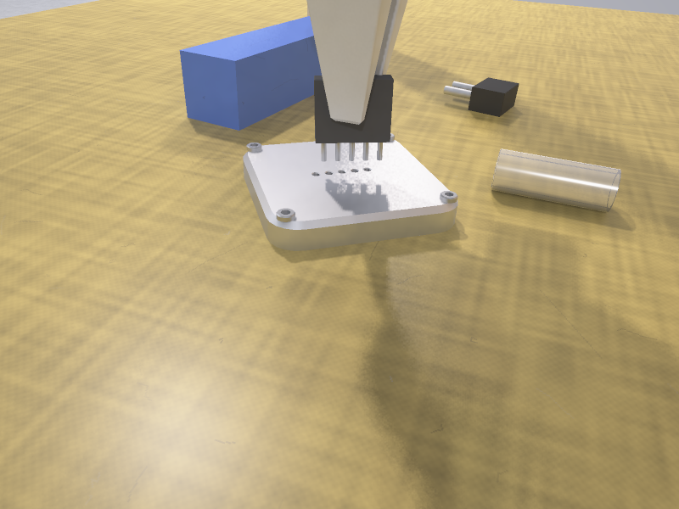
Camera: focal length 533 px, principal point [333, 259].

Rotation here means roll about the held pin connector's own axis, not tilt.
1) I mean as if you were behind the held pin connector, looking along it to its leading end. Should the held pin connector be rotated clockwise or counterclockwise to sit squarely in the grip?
clockwise
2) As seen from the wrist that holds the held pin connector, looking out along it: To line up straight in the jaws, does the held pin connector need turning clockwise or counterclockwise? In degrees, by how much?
23.3° clockwise
